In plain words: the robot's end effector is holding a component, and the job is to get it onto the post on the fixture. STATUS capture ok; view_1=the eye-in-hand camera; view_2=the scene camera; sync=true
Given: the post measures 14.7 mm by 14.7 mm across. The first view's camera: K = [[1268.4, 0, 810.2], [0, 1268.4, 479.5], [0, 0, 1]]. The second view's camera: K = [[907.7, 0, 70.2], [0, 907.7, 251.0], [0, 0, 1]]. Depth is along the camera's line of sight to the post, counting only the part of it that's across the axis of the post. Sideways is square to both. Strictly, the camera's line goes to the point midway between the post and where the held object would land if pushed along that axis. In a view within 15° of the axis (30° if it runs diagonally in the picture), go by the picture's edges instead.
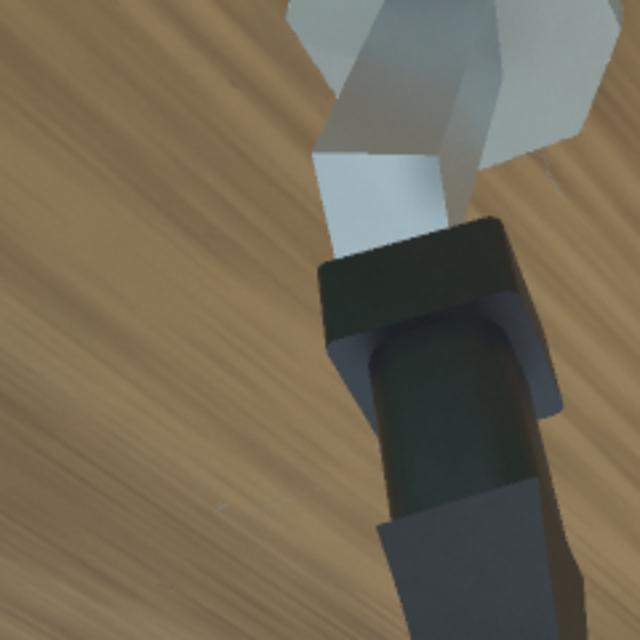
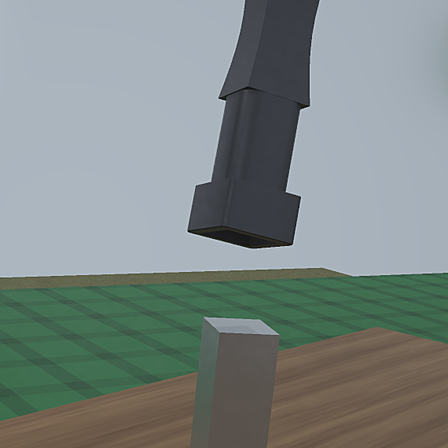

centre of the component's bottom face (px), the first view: (437, 303)
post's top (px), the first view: (385, 208)
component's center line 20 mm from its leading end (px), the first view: (462, 434)
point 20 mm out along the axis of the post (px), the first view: (351, 300)
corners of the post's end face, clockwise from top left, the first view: (311, 152), (437, 155), (453, 260), (335, 258)
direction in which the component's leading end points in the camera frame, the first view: [-0.30, -0.76, 0.58]
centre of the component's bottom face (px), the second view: (238, 238)
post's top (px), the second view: (240, 325)
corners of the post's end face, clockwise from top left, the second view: (203, 317), (259, 319), (279, 335), (219, 332)
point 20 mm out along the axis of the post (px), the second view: (249, 244)
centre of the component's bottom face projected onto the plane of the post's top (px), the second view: (230, 316)
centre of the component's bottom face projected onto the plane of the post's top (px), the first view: (462, 211)
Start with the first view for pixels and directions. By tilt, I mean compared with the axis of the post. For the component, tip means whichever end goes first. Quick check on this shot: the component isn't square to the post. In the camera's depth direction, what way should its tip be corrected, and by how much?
Away from the camera, 3°
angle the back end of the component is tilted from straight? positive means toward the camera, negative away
-3°
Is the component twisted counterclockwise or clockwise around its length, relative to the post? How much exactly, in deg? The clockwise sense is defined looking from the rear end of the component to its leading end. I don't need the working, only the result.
11° counterclockwise
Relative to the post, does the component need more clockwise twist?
Yes.
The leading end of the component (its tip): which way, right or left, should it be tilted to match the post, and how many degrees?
Right, 17°
